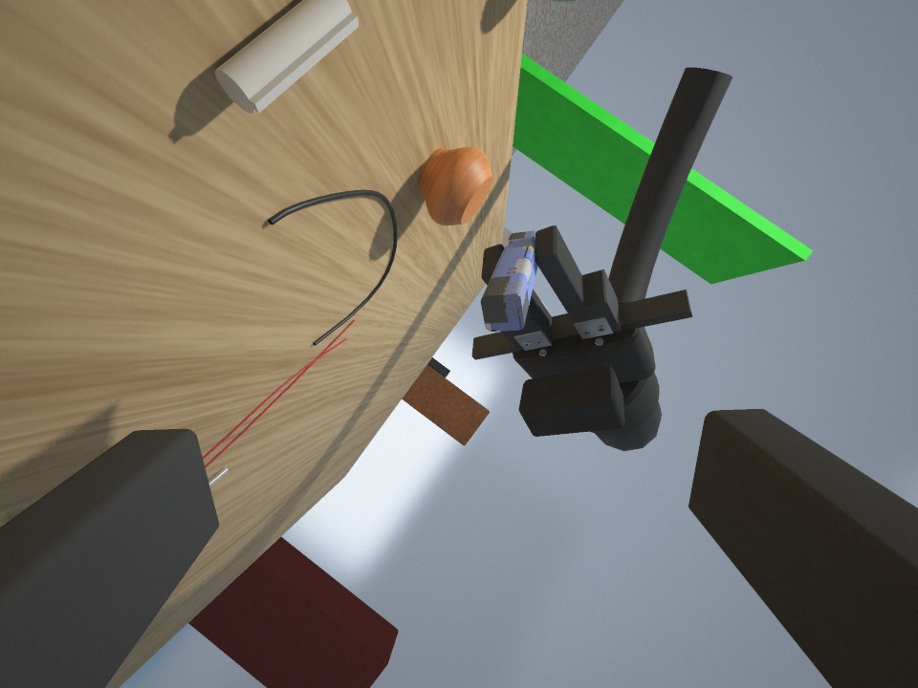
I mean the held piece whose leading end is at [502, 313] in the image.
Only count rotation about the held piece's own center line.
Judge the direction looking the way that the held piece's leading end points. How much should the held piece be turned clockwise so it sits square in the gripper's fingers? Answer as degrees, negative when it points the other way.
14

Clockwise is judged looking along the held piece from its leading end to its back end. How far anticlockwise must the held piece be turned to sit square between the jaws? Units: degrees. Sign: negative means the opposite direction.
14
